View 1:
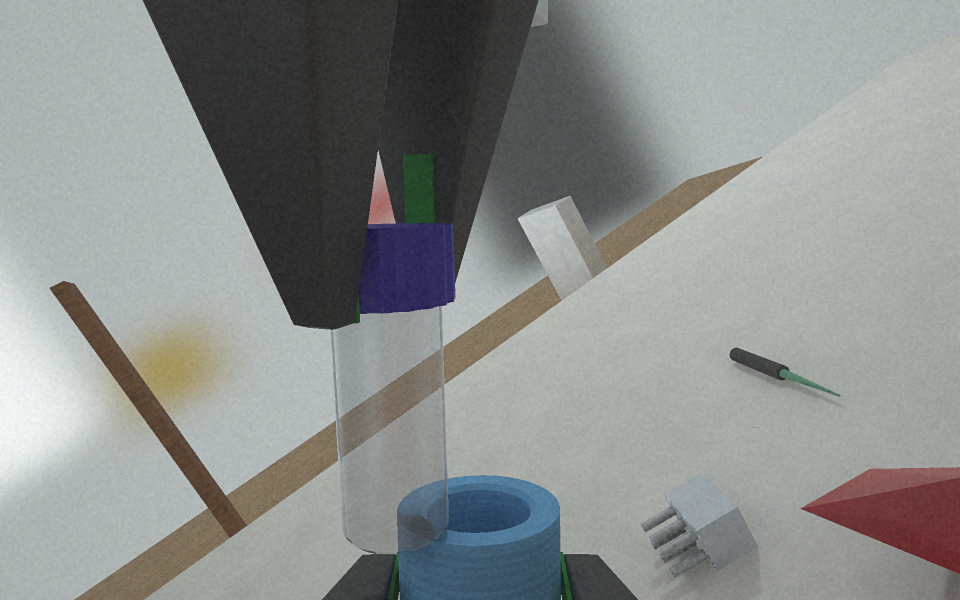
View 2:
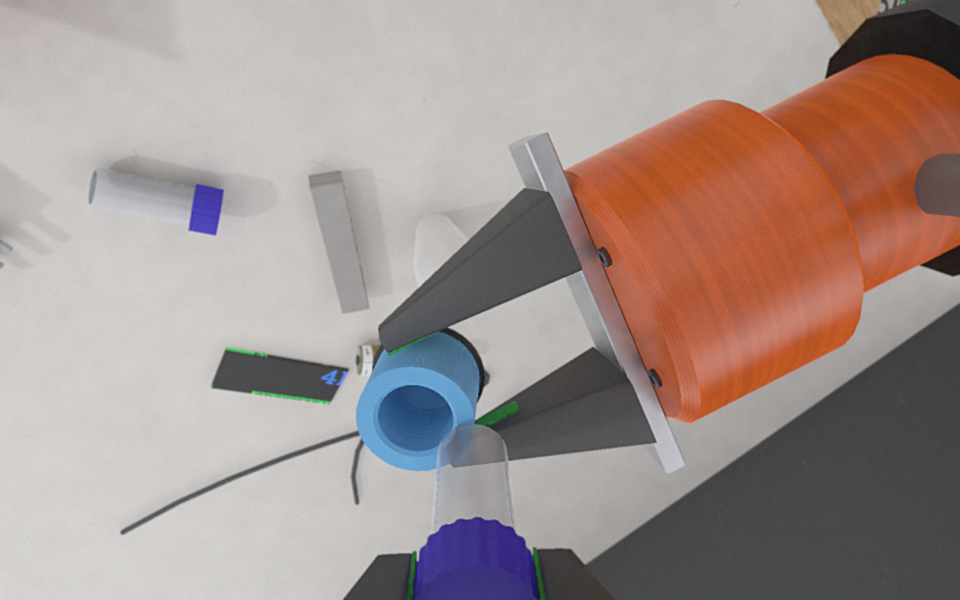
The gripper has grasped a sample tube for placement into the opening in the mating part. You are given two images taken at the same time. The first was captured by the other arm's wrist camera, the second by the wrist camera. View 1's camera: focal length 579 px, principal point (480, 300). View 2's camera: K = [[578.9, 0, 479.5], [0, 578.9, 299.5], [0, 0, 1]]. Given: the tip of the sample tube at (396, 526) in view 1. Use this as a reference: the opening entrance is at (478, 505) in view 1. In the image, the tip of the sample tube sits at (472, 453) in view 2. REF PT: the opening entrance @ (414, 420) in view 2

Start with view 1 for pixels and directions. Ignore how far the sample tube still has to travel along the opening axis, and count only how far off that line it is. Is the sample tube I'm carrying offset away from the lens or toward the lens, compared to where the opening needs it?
It's offset toward the lens.
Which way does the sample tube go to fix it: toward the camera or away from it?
Away from the camera, 8.2 mm.
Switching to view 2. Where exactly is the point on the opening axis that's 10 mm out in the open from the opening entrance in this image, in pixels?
(407, 444)
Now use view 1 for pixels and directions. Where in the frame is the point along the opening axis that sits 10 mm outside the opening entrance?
(477, 451)
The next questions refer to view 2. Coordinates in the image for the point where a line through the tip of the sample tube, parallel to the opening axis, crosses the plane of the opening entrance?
(472, 451)
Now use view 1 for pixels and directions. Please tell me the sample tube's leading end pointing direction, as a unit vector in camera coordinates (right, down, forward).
[0.02, 0.99, 0.16]
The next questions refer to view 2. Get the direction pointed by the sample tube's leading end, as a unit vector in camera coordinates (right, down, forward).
[-0.03, -0.30, 0.95]
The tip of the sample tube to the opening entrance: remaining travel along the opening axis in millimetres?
0.8 mm
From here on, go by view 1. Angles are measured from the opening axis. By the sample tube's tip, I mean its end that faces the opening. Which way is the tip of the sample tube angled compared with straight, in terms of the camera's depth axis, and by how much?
Away from the camera, 5°
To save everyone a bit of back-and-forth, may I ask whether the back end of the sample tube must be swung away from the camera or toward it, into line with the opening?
Away
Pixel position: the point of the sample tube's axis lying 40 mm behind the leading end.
(385, 287)
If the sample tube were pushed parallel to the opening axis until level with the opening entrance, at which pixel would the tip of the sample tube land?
(396, 531)
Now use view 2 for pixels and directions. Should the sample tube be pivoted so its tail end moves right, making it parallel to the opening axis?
no
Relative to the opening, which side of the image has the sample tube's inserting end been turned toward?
Left
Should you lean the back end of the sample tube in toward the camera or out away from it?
away
